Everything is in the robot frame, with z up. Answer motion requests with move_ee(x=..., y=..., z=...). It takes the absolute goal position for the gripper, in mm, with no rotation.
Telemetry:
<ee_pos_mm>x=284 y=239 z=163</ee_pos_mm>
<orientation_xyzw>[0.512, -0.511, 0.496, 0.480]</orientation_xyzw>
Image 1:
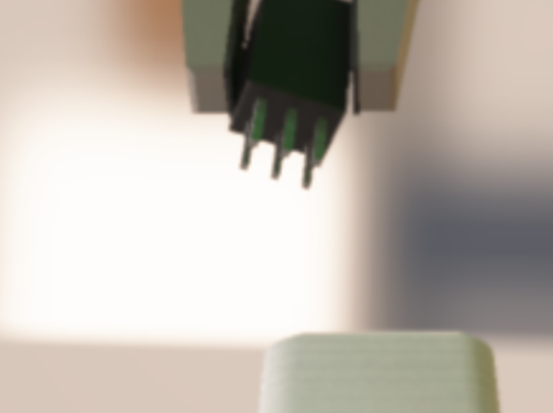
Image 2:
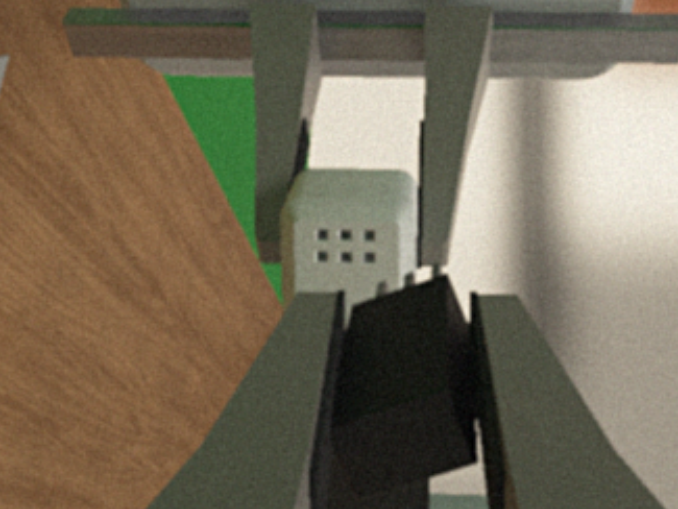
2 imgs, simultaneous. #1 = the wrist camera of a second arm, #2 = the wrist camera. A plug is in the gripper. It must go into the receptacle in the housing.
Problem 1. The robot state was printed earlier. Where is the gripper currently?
x=284 y=239 z=163
